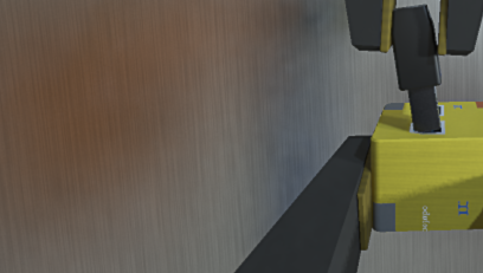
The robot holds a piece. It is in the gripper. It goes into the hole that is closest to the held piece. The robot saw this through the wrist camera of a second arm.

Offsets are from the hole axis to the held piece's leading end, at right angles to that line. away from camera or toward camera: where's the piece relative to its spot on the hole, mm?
toward camera, 1.5 mm
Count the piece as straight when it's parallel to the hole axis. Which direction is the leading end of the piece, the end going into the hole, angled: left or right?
right
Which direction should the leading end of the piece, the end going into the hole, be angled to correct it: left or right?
left
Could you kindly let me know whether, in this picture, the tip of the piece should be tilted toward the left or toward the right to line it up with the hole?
The tip should be tilted toward the left.
